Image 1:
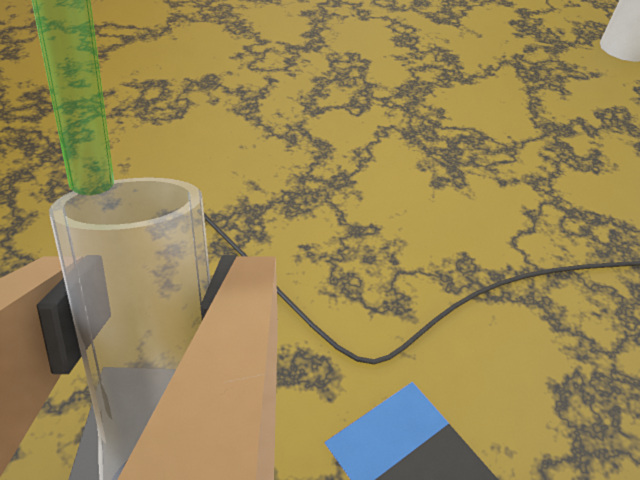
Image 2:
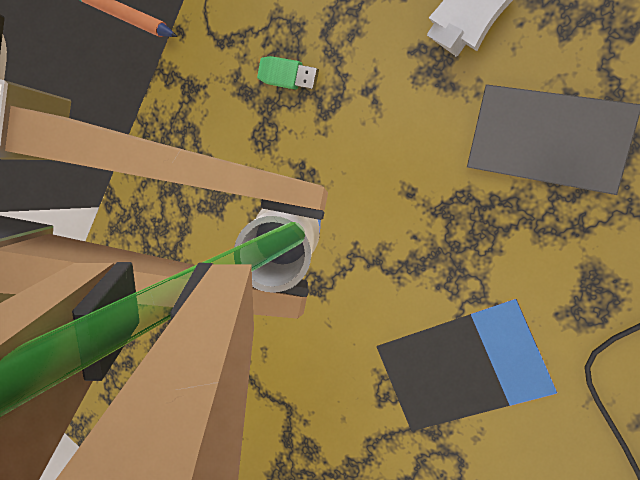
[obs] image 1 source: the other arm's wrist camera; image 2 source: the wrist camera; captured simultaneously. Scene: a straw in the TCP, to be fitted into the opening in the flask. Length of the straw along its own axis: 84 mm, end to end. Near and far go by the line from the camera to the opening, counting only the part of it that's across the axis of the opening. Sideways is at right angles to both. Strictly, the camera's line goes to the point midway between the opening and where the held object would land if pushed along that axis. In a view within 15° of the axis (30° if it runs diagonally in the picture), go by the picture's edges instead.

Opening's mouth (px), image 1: (128, 200)
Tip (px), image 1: (91, 182)
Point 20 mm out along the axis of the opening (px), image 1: (100, 26)
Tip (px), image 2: (293, 233)
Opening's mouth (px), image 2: (272, 254)
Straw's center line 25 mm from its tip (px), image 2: (242, 259)
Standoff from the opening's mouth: 1.0 mm
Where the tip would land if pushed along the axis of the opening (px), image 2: (294, 233)
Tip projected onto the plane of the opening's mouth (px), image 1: (93, 189)

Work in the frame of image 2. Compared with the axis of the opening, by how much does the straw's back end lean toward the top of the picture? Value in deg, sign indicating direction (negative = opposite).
-5

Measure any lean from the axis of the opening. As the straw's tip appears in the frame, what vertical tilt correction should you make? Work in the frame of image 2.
Tip tilted down

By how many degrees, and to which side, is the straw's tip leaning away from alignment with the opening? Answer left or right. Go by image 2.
19 degrees, right

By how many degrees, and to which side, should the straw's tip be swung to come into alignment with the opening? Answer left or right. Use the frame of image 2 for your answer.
19 degrees, left

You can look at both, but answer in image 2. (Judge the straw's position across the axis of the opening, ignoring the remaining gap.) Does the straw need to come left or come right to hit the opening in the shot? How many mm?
Left, 5.0 mm

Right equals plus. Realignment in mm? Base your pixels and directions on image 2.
-5.0 mm

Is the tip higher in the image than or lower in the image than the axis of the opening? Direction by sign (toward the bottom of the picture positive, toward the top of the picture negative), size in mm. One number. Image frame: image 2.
-4.9

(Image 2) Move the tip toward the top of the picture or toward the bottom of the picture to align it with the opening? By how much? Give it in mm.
4.9 mm down

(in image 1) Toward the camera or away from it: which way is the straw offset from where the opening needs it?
Away

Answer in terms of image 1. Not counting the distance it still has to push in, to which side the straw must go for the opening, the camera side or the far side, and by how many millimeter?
To the camera side, 5.9 mm.
